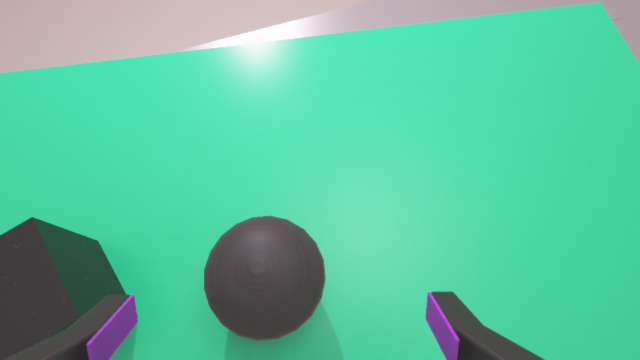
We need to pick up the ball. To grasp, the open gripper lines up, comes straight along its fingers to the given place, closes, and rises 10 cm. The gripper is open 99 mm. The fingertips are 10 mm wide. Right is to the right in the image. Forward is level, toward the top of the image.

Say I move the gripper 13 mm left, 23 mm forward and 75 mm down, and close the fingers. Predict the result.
It's held firmly, and lifts cleanly.

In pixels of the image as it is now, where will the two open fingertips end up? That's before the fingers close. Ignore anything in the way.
(182, 267) and (358, 266)

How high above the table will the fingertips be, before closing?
19 mm

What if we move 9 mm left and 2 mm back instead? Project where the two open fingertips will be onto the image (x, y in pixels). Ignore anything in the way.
(108, 313) and (400, 310)

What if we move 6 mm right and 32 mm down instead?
(186, 310) and (418, 307)
